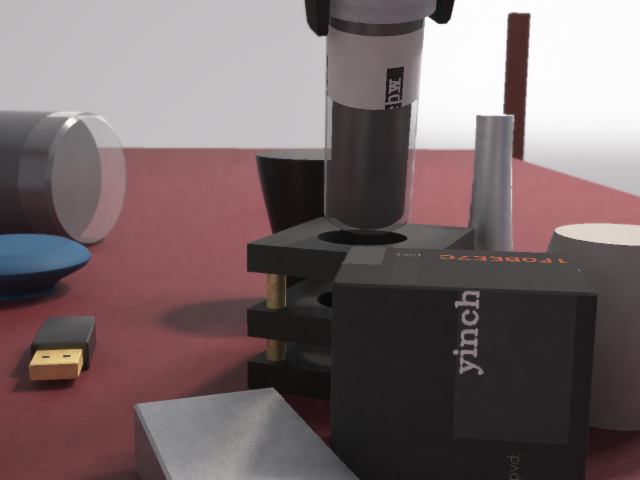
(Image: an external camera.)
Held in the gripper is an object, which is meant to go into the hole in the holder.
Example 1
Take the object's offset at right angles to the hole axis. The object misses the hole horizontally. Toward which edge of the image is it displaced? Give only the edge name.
right
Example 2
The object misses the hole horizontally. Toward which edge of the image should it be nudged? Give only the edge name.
left
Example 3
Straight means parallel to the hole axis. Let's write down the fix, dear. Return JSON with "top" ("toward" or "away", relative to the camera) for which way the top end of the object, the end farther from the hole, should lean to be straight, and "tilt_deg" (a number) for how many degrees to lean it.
{"top": "away", "tilt_deg": 22}
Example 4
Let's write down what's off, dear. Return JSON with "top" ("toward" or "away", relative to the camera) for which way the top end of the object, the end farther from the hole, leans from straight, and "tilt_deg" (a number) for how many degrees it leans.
{"top": "toward", "tilt_deg": 22}
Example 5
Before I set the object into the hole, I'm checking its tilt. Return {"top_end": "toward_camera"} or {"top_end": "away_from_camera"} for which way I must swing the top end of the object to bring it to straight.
{"top_end": "away_from_camera"}
